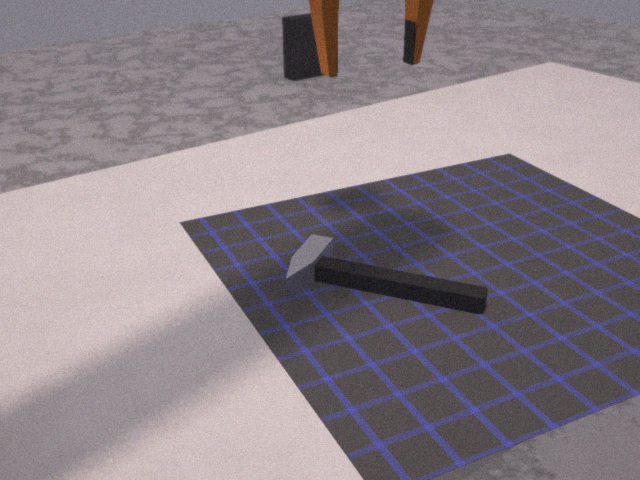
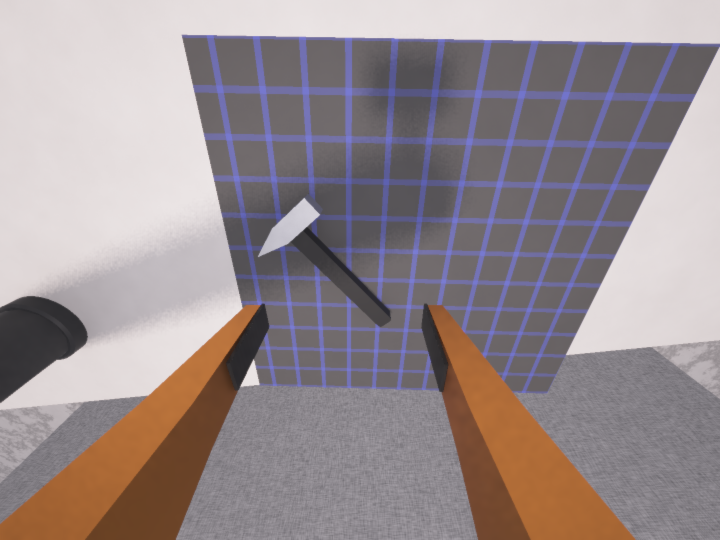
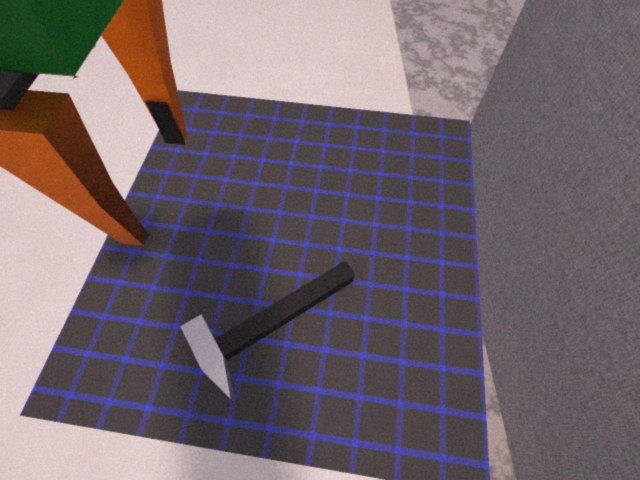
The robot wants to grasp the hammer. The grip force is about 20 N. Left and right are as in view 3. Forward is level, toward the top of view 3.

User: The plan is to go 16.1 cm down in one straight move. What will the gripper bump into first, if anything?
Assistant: The hammer
